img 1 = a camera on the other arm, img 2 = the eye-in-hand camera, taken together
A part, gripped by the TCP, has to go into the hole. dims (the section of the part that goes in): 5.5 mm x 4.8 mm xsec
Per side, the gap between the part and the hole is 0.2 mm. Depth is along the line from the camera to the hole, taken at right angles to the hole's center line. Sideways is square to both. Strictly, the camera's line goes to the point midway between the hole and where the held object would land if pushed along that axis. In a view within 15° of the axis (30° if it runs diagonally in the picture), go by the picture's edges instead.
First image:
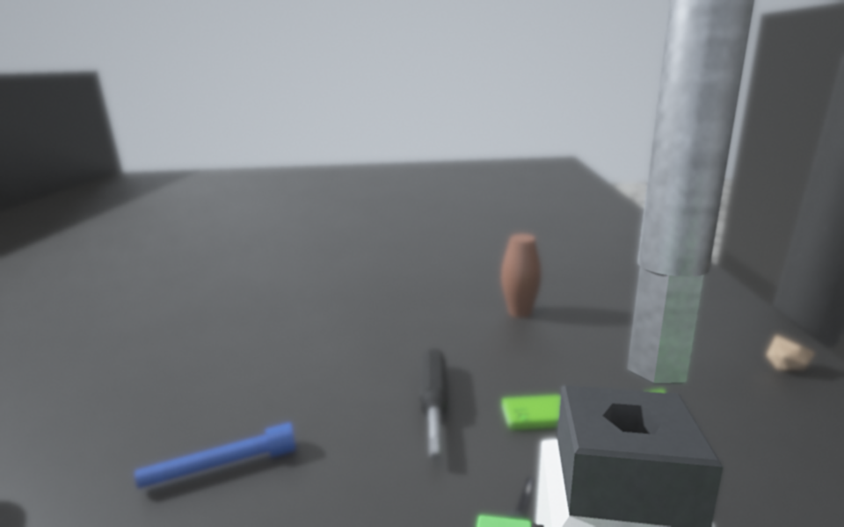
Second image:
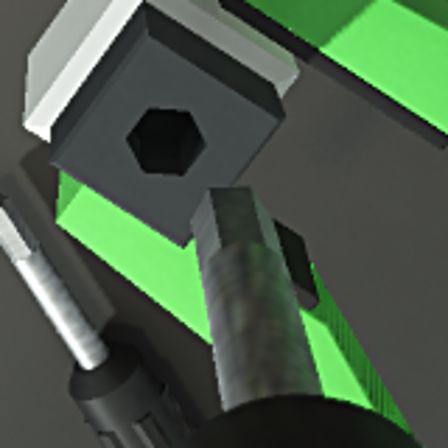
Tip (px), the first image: [657, 372]
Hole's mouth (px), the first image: [632, 418]
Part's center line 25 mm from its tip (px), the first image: [699, 75]
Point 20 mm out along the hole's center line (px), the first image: [657, 228]
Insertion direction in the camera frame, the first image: [0.01, 0.95, 0.30]
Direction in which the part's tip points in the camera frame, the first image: [0.01, 0.95, 0.30]
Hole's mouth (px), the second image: [166, 141]
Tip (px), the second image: [230, 217]
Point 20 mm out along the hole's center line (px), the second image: [184, 259]
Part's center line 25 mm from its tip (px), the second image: [274, 404]
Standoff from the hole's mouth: 7.9 mm
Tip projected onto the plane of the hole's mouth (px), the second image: [220, 173]
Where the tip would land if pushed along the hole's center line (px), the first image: [646, 446]
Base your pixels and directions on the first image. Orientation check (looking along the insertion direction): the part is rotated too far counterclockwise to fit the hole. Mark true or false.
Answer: True
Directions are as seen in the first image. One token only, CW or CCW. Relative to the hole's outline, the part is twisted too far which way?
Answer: CCW
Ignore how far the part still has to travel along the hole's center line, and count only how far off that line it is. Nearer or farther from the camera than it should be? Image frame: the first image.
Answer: nearer
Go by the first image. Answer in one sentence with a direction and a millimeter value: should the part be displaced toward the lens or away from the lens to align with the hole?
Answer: It should be displaced 4.4 mm away from the lens.
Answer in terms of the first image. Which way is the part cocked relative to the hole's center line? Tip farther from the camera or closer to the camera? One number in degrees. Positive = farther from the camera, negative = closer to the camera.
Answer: 0.0
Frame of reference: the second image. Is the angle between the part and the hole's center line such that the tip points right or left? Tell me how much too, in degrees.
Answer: 0.0°
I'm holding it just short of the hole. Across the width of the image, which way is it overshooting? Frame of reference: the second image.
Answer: To the right.
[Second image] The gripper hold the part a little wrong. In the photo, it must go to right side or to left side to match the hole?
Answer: Left side
